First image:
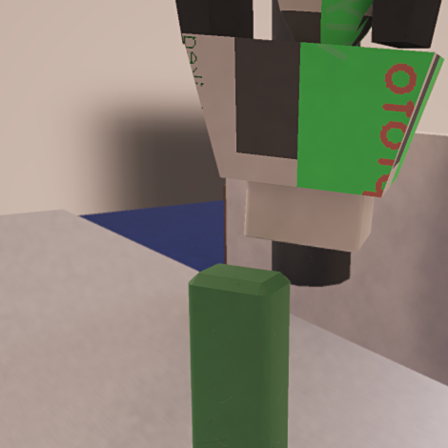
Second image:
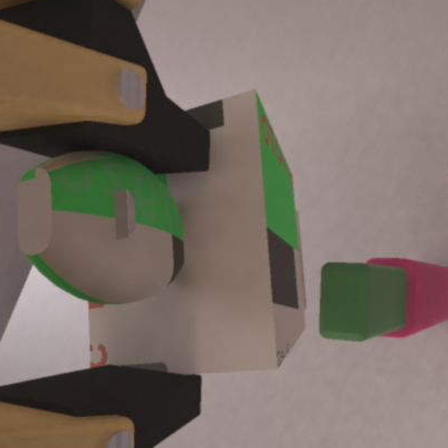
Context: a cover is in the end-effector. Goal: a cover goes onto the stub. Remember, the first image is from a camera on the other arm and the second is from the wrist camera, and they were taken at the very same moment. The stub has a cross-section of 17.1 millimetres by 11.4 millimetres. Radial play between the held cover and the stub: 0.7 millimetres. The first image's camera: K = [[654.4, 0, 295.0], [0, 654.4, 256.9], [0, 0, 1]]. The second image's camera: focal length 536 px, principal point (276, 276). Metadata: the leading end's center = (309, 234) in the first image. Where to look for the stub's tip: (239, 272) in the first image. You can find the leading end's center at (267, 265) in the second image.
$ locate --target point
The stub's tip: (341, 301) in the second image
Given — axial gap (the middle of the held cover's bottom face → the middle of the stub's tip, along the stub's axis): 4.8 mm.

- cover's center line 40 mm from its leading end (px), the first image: (327, 24)
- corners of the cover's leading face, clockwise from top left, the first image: (242, 236), (268, 219), (371, 233), (357, 253)
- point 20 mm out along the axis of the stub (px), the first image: (238, 164)
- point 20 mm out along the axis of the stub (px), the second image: (306, 304)
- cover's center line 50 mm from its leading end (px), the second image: (106, 227)
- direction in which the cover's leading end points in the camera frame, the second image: [0.43, 0.08, 0.90]
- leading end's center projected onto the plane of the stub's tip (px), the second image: (277, 265)
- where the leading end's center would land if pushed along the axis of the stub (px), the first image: (308, 258)
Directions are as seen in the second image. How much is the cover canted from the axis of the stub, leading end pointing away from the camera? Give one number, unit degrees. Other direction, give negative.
0
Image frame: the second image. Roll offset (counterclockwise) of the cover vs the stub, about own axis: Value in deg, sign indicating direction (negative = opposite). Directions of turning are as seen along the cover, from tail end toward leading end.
9
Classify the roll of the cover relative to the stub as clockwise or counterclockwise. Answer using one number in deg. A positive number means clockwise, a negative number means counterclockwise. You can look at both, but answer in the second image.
-9
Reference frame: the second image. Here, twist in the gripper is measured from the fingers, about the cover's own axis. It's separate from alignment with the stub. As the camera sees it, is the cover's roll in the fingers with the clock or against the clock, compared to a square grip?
against the clock
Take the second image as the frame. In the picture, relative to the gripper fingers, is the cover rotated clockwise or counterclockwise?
It's rotated counterclockwise.
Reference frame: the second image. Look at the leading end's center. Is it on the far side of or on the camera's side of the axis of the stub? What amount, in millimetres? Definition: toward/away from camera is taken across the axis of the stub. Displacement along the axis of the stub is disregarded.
far side, 15.4 mm
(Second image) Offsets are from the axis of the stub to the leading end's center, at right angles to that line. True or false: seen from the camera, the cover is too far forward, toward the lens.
False
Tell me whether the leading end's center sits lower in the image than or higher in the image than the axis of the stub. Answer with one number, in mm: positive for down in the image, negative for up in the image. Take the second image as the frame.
-7.8
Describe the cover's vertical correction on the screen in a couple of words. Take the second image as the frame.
Move it down
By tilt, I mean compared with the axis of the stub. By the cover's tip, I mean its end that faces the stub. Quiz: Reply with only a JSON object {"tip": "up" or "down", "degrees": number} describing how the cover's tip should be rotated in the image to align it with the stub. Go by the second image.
{"tip": "up", "degrees": 4}
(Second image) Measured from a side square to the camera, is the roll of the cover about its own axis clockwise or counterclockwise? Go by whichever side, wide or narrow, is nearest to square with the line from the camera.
counterclockwise
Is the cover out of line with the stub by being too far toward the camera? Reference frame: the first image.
No
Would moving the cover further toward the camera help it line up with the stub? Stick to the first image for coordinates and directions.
Yes
